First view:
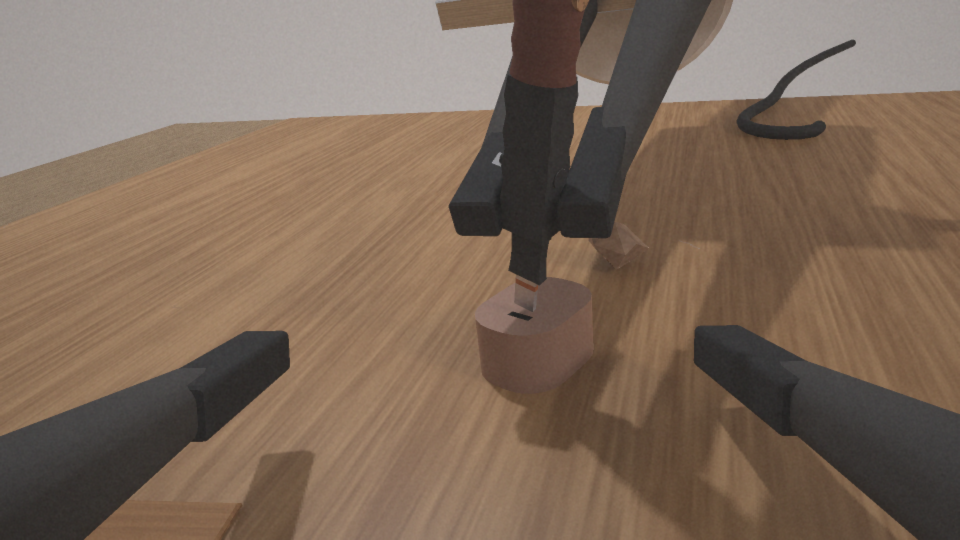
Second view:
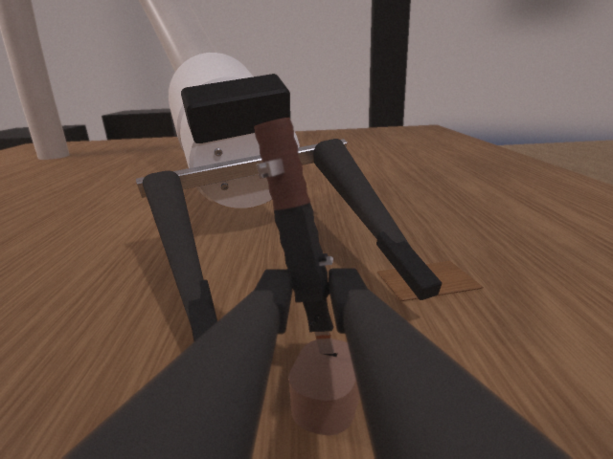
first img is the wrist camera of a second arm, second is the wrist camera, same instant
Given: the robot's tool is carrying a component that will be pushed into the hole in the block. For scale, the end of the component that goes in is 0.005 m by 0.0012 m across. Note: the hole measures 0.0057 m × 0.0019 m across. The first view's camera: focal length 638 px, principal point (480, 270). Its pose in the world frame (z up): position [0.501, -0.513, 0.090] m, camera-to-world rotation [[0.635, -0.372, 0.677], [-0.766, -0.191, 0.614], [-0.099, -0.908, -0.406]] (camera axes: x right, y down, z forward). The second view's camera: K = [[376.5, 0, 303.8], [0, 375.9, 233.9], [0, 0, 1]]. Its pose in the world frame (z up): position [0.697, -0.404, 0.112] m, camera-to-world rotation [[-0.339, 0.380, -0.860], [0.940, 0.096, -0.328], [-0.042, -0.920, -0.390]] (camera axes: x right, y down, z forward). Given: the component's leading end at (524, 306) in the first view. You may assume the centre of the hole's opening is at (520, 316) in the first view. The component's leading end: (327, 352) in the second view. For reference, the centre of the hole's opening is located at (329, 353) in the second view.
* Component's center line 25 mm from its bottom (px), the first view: (532, 210)
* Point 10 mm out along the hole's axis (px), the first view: (516, 274)
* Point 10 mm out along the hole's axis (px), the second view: (328, 330)
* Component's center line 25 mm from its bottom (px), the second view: (311, 285)
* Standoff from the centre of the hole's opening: 1.6 mm
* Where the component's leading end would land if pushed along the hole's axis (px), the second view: (327, 356)
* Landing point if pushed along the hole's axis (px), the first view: (525, 312)
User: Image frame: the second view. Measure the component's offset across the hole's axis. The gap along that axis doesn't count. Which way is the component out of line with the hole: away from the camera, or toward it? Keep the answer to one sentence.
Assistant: It is out of line toward the camera.
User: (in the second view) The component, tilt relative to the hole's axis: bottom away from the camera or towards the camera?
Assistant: Towards
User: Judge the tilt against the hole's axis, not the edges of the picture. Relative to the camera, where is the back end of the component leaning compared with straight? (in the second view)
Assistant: Away from the camera
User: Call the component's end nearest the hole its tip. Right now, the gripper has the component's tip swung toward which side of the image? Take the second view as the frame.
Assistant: Right
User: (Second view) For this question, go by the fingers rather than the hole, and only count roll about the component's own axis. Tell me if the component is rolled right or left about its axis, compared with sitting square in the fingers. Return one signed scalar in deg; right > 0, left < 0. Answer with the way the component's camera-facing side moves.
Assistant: -19
